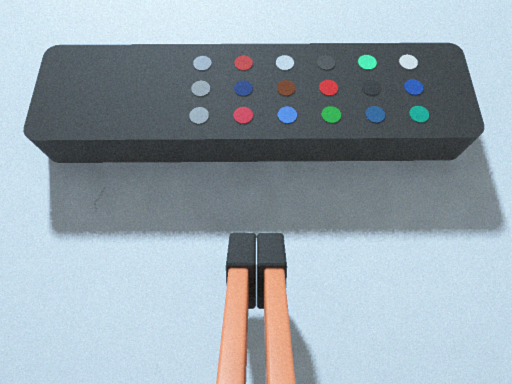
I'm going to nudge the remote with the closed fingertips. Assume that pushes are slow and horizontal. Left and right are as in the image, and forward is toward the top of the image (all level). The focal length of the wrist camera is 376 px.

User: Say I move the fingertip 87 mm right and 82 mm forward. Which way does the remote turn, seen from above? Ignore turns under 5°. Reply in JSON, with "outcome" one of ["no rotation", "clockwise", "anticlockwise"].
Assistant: {"outcome": "anticlockwise"}

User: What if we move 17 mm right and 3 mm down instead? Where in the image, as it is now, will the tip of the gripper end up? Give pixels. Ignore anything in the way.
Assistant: [308, 256]

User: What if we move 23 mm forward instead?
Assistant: [256, 188]
